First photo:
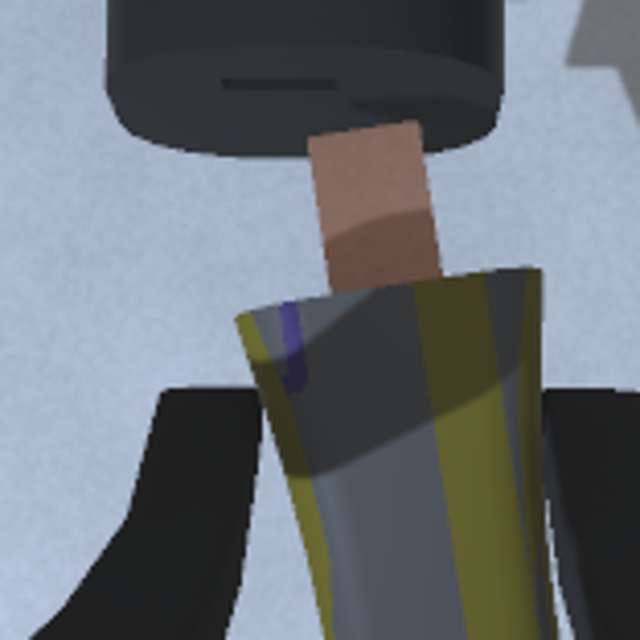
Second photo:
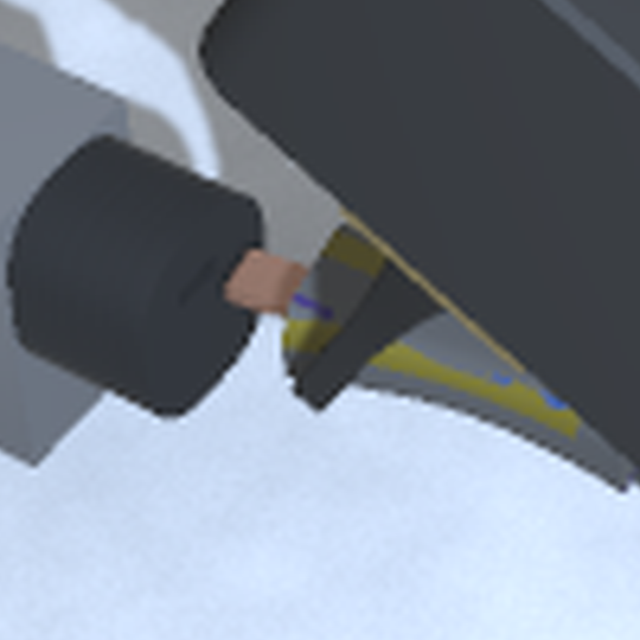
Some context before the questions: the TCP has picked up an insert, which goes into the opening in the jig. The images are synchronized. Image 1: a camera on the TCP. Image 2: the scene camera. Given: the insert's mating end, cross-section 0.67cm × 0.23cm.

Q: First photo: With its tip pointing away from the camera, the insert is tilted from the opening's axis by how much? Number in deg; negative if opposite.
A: -3

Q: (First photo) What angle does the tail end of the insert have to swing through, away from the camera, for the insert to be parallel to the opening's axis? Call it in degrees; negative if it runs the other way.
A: -3

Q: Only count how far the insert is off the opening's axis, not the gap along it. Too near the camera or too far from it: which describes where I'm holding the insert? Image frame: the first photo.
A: Too far from it.

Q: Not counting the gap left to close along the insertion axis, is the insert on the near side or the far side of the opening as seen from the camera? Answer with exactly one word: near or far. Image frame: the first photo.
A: far

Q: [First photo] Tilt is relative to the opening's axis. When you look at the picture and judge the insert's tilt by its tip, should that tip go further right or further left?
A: The tip should go further right.

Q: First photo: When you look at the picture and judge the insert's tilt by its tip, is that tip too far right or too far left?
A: The tip is too far left.

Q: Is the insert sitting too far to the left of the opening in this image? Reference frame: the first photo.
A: No
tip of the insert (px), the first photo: (362, 132)
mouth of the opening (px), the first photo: (280, 84)
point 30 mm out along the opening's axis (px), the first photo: (272, 601)
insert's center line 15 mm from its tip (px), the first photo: (401, 381)
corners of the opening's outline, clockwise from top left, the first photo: (220, 78), (338, 79), (339, 90), (223, 89)
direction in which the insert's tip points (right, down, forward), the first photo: [-0.15, -0.98, 0.16]
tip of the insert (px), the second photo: (239, 273)
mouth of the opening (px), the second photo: (196, 282)
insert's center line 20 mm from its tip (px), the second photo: (393, 325)
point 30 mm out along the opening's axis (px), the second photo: (410, 381)
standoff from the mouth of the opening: 2.5 mm
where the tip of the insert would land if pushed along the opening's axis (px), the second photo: (222, 266)
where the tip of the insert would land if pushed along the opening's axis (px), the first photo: (362, 92)
